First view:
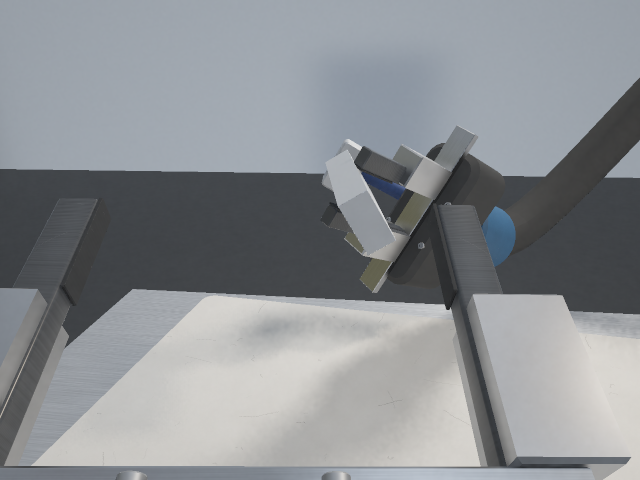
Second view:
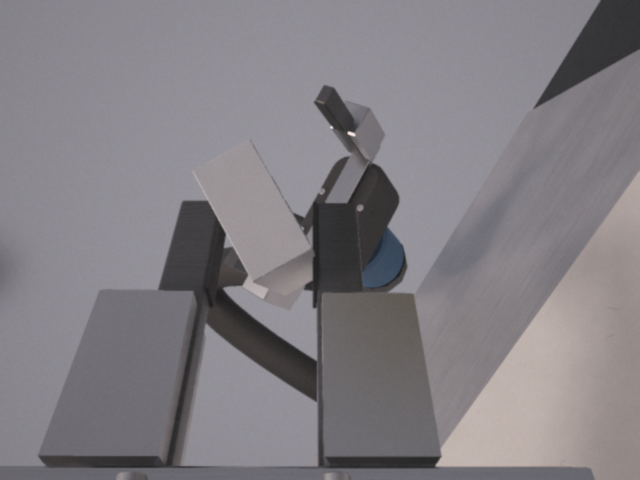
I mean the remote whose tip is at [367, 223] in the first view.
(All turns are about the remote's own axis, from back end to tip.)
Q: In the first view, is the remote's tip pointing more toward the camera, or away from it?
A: Toward

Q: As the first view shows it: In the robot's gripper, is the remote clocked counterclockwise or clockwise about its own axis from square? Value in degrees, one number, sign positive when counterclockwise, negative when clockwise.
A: -30.2

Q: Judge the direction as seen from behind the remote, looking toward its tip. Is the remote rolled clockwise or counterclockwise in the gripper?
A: Counterclockwise
